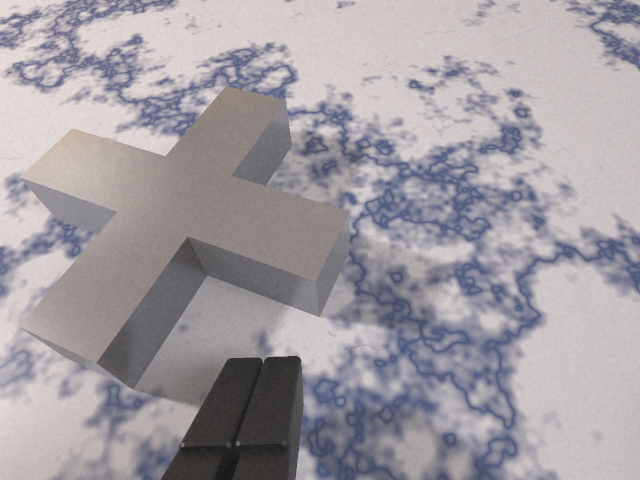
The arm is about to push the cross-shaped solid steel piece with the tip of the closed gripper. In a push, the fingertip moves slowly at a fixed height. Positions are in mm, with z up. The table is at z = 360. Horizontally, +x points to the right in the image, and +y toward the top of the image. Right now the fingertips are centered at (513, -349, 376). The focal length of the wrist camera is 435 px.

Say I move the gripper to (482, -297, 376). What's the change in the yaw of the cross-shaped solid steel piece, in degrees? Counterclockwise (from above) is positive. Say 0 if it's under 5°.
0
